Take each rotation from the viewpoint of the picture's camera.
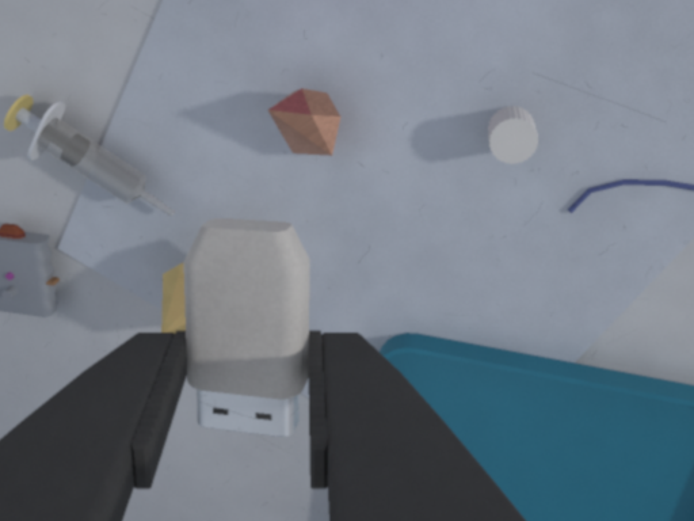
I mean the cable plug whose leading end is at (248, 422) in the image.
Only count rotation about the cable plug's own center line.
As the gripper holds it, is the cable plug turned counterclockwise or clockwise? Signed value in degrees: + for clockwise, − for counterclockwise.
12
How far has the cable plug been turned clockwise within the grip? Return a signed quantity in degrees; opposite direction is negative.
12
